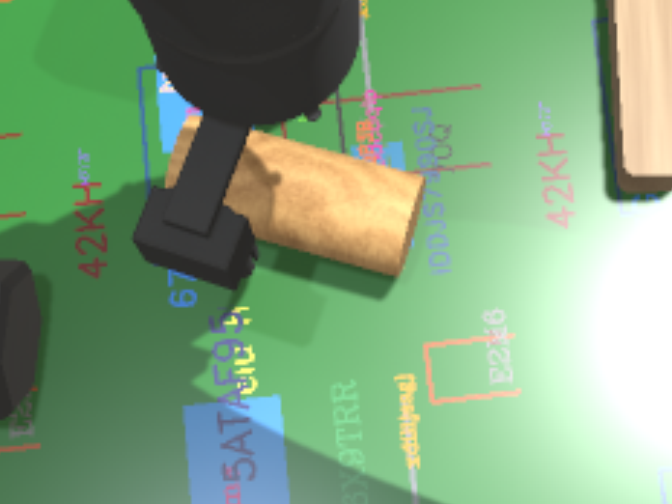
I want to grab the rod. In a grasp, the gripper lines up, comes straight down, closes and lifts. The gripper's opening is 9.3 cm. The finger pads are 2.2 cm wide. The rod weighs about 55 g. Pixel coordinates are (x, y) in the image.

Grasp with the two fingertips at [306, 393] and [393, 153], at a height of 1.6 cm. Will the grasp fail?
No
